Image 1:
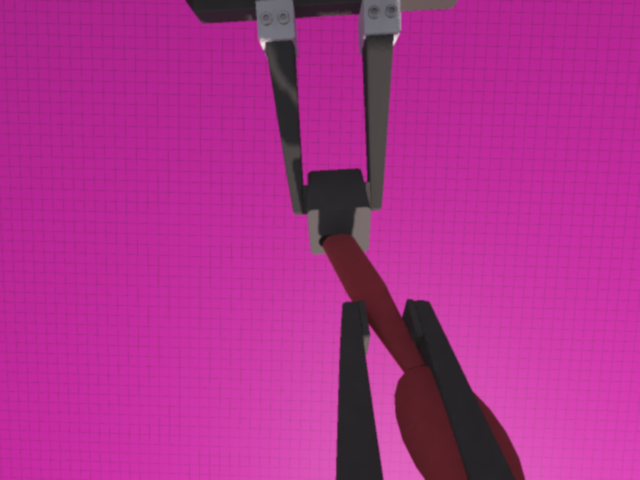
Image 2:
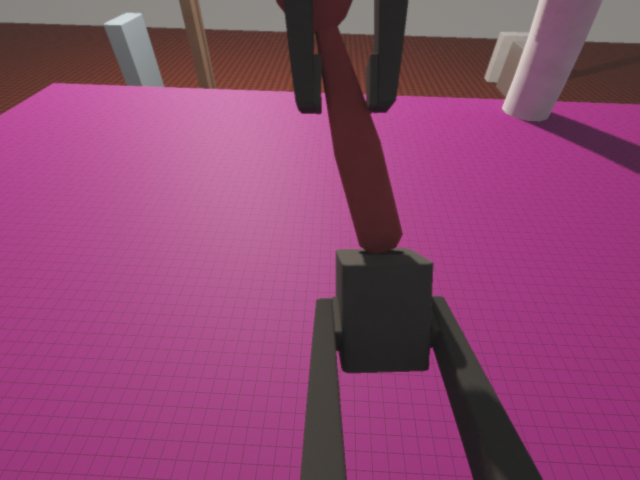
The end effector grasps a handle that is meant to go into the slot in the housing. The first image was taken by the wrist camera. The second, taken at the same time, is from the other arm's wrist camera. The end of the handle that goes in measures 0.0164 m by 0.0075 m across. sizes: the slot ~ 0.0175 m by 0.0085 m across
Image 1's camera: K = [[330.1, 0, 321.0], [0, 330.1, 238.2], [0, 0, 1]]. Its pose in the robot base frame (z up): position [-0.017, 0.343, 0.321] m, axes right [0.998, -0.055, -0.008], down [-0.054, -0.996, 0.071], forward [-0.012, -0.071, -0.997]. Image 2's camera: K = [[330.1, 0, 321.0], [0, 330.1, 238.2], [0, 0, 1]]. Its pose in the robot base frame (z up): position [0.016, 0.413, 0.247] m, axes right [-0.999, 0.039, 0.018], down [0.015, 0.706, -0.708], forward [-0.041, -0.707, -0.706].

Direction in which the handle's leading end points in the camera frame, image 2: [0.28, 0.93, 0.23]

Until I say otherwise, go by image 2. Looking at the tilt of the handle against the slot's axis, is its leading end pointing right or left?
Right

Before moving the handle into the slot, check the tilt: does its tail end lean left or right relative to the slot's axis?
Left

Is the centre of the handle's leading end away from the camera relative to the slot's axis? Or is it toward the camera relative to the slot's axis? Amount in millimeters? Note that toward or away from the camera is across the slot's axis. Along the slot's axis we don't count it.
Toward, 3.0 mm

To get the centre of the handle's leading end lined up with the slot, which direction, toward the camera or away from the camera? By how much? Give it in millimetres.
Away, 3.0 mm
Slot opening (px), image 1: [335, 241]
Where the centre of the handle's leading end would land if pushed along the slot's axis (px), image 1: [335, 236]
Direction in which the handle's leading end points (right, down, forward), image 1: [-0.30, -0.55, 0.78]

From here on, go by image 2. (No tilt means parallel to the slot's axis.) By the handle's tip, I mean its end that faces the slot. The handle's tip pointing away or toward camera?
away

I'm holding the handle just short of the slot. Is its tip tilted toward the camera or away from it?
Away from the camera.
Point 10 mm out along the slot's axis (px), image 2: [382, 226]
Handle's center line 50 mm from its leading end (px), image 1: [380, 311]

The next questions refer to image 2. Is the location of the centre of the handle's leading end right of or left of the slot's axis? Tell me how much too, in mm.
Right, 0.7 mm

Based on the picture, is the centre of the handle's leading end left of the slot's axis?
No
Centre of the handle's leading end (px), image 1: [335, 238]
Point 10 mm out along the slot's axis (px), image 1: [337, 254]
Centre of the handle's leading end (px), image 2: [383, 249]
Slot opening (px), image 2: [381, 252]

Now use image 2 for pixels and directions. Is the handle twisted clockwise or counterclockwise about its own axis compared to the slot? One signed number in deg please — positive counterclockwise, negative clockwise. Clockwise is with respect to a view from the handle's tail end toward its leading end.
-3.1
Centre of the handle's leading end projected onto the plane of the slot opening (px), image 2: [383, 253]
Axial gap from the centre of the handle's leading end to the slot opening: 1.5 mm

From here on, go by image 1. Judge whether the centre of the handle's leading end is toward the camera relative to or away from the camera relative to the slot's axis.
Toward
